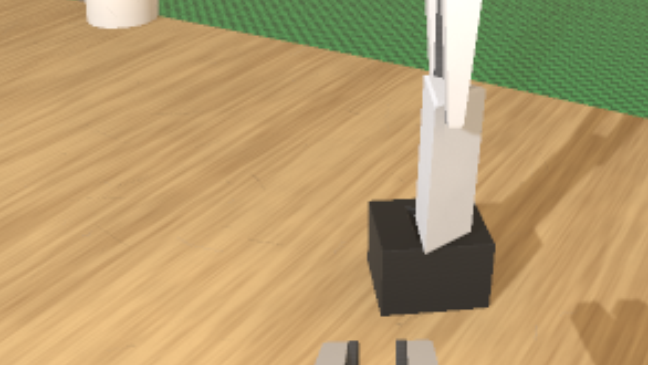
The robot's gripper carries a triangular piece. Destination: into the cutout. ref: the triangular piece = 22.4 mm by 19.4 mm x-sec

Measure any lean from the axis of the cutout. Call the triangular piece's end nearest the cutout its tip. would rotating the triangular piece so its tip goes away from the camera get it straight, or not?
no
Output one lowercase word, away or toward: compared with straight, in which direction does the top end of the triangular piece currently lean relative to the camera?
toward
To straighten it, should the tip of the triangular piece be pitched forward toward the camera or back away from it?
The tip should be pitched forward toward the camera.
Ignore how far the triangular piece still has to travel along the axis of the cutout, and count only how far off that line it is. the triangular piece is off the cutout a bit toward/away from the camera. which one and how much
toward, 14.7 mm
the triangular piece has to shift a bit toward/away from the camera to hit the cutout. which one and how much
away, 14.7 mm
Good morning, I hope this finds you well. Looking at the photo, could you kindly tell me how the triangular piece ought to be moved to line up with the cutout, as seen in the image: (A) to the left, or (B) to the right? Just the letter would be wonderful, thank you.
A
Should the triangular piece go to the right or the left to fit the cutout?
It should go to the left.
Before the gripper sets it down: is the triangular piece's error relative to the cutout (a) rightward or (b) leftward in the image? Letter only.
a
